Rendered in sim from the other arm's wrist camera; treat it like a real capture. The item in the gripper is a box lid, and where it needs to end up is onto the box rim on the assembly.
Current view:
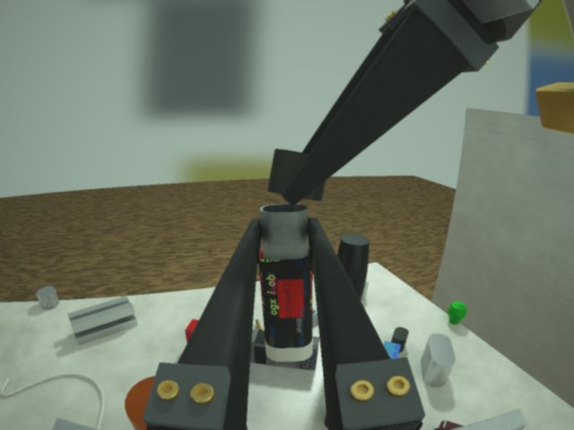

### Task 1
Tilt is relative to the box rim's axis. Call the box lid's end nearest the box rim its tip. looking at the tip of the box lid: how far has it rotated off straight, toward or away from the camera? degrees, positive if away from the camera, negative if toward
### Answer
-12.3°
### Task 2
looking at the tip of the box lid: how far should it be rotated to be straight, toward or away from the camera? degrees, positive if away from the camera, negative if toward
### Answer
+12.3°
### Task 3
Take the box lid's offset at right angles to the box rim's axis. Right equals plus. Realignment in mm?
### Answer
-5.4 mm
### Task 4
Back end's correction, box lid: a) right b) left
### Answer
b
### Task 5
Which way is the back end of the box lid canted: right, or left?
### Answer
It's canted right.
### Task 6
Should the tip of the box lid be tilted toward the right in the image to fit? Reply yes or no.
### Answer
yes
